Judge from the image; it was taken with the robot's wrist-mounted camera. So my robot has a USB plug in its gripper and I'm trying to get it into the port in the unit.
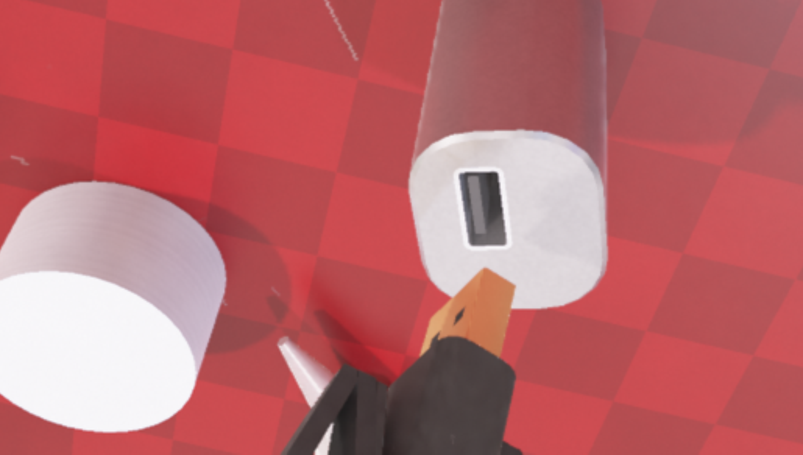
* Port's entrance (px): (483, 209)
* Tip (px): (473, 301)
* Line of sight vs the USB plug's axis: 47°
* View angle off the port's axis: 42°
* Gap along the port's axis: 15.9 mm
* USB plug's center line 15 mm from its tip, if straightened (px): (461, 404)
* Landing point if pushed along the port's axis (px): (483, 209)
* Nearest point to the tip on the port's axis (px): (473, 301)
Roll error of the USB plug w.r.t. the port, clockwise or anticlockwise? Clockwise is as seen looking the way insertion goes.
Clockwise
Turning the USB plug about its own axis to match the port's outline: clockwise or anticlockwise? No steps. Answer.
Anticlockwise
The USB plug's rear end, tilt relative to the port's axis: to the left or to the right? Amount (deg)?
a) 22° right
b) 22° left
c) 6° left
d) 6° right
c
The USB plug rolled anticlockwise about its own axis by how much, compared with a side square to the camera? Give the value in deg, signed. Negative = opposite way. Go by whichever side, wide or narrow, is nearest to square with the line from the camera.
-23
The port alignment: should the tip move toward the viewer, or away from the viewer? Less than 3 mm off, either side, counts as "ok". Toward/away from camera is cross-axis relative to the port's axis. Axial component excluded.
ok
